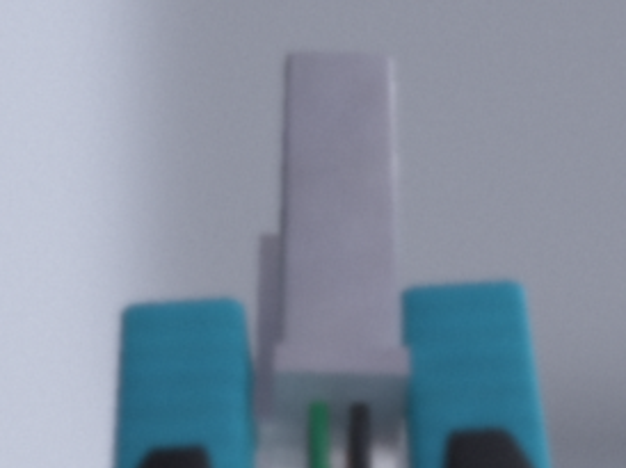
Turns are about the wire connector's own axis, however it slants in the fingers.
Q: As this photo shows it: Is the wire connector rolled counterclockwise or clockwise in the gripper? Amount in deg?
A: 6° clockwise
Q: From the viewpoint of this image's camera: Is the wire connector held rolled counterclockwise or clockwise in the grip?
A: clockwise
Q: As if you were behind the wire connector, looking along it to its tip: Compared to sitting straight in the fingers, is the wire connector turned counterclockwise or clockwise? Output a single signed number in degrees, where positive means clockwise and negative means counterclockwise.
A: 6
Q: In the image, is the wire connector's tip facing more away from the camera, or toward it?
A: away
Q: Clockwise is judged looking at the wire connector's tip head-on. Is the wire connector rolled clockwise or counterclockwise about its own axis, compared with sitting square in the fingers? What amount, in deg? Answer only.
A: 6° counterclockwise
